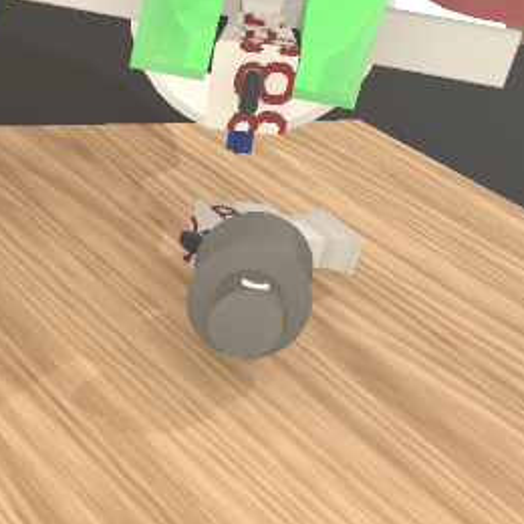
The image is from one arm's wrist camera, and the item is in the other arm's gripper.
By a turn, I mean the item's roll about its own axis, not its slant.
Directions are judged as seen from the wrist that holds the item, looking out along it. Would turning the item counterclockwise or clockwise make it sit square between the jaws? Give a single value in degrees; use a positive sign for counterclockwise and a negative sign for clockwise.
5
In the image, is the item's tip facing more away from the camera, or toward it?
Toward
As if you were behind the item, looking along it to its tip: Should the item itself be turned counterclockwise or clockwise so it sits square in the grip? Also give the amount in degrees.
5 degrees counterclockwise
